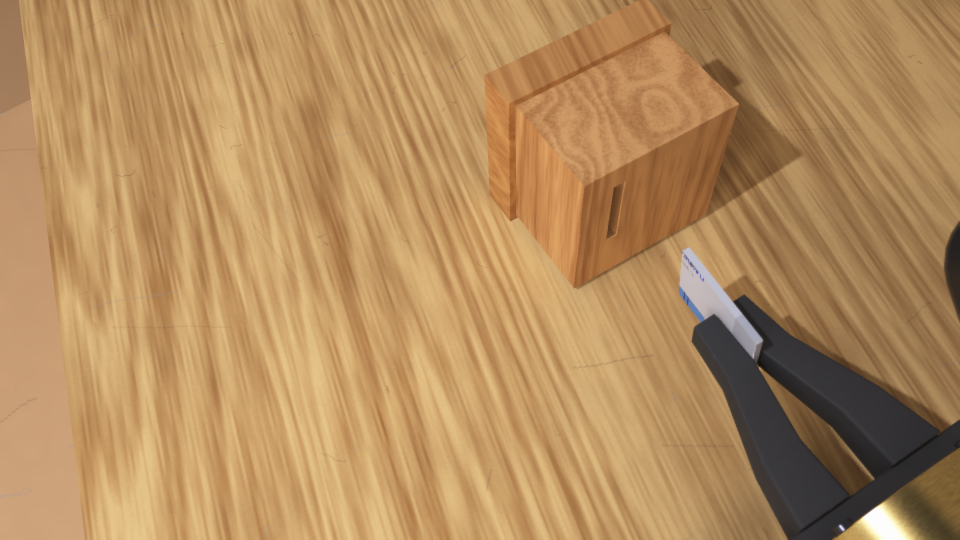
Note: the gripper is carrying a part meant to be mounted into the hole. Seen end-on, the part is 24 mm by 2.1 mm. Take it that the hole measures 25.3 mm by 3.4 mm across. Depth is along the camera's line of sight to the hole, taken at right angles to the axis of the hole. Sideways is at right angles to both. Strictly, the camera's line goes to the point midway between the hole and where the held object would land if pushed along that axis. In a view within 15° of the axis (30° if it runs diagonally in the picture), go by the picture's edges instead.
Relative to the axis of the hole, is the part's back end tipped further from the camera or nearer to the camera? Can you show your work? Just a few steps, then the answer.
If it were straight, the part would be seen about 70° from end-on
It's seen about 67° from end-on
Its back end leans 70 - 67 = 3° nearer to the camera, so its leading end points further from the camera
Final answer: nearer
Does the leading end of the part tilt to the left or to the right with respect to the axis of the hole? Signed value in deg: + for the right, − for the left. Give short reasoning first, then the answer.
Leading end at [683, 270]
20 mm back along its center line: [726, 326]
If it were straight, that would be at [730, 325]
The difference has a component of 4.0 px to the left
At about 3.85 px/mm, that's 4.0 / 3.85 = 1.0 mm
Its back end leans asin(1.0 / 20) = 3° that way, so its leading end points to the right
Final answer: 3
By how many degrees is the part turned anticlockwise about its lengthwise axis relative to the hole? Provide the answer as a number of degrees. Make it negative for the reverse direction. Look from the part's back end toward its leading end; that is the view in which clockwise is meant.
7
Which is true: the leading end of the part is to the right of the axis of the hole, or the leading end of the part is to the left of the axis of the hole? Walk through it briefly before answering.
Leading end at [683, 270], hole at [615, 212]
Gap along the axis ≈ 24.0 mm
Pushed straight in, it lands at [630, 210]
Its miss has a component of 12.7 px to the right
Scale that way ≈ 3.58 px/mm
Offset = 12.7 / 3.58 = 3.5 mm
Final answer: right
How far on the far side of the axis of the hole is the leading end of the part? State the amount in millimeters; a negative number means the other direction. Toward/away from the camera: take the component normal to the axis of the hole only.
6.0
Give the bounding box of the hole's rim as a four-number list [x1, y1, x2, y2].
[606, 182, 624, 239]
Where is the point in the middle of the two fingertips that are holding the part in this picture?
[717, 318]
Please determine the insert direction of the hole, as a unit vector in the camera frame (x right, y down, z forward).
[-0.52, -0.72, 0.46]
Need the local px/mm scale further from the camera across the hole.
1.5
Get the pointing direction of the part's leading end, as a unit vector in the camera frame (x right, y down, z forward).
[-0.46, -0.74, 0.50]
